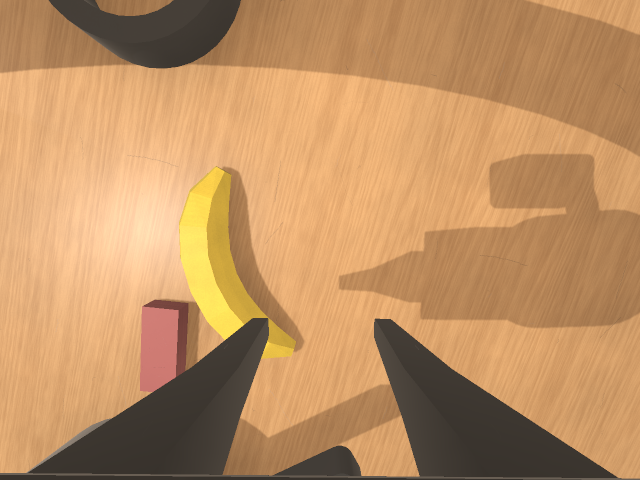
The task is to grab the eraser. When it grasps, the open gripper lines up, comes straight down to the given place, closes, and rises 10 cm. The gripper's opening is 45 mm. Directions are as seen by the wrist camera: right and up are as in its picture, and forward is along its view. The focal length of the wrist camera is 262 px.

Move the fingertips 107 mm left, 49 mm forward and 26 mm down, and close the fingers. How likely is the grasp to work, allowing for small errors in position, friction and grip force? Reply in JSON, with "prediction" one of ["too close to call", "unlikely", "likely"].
{"prediction": "too close to call"}
